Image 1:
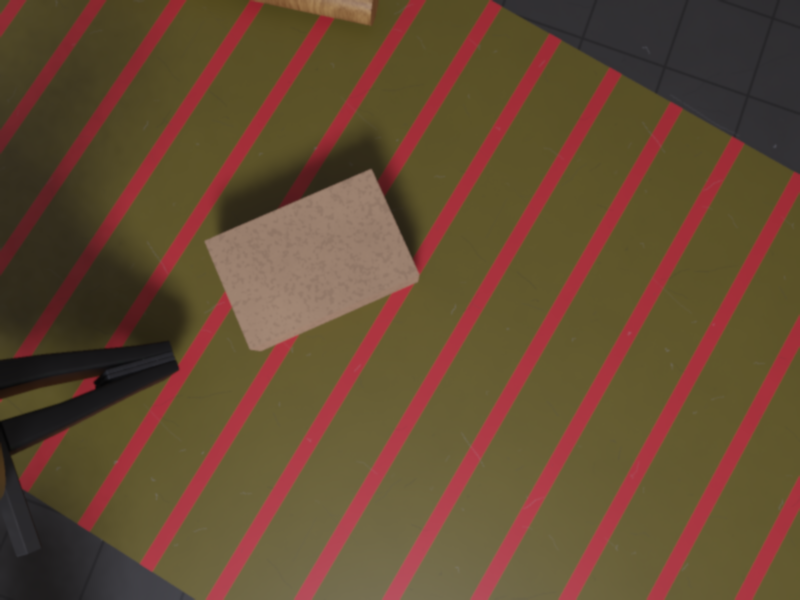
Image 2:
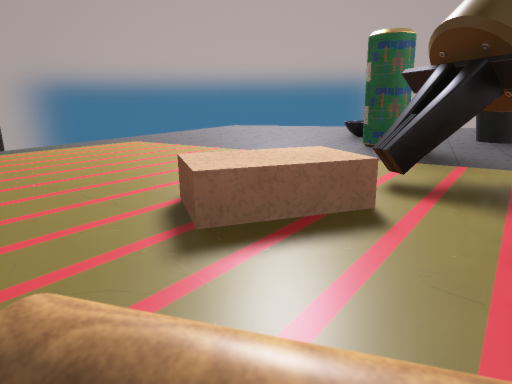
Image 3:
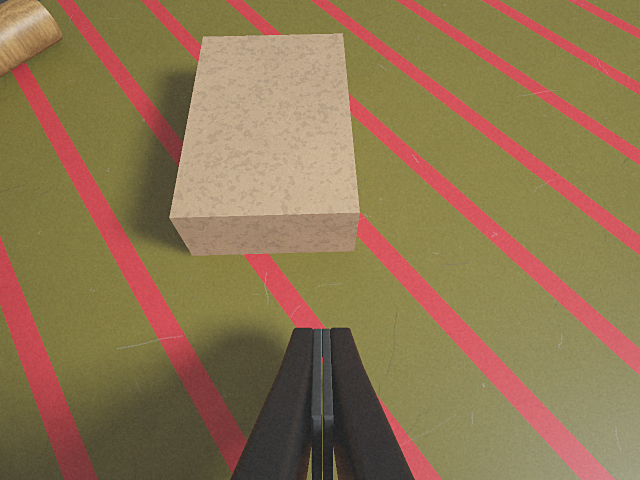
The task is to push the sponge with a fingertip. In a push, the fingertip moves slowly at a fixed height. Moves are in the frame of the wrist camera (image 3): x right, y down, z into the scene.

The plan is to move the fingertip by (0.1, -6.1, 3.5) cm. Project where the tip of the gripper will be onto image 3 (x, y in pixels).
(323, 170)

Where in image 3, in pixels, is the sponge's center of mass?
(273, 136)

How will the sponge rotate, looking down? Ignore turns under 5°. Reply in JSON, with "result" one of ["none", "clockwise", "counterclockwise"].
{"result": "counterclockwise"}

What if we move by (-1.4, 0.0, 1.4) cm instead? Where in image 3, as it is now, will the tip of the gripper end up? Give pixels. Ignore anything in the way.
(279, 348)
